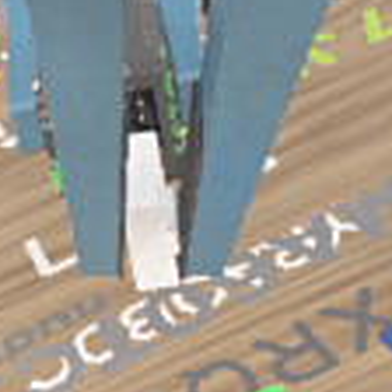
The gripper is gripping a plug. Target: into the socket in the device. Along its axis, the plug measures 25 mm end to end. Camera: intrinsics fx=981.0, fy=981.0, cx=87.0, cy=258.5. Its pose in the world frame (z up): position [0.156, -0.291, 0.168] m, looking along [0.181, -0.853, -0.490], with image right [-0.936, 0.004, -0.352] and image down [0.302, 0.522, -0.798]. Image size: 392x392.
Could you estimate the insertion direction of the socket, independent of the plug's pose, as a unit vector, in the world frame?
[0.00, -1.00, 0.01]
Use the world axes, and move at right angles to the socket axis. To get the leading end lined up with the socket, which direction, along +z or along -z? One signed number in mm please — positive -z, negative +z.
2.8
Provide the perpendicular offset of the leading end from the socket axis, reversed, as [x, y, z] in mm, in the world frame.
[-0.1, 0.0, -2.8]
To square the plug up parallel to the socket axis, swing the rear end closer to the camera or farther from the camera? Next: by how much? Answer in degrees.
closer, 1°
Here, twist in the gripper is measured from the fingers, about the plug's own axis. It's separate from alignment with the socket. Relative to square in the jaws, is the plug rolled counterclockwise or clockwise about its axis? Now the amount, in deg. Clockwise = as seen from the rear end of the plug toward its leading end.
counterclockwise, 11°
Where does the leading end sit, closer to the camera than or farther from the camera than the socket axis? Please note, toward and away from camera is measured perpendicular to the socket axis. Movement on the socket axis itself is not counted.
closer
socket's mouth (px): x=142, y=121
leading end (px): x=144, y=166
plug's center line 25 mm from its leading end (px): x=150, y=248
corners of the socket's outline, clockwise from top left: x=120, y=93, x=153, y=87, x=163, y=148, x=132, y=154
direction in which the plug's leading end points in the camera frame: [0.01, -0.54, 0.84]
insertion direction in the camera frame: [-0.01, -0.53, 0.85]
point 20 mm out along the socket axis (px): x=149, y=170
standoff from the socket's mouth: 23.8 mm
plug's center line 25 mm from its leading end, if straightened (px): x=154, y=245
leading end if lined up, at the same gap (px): x=150, y=180
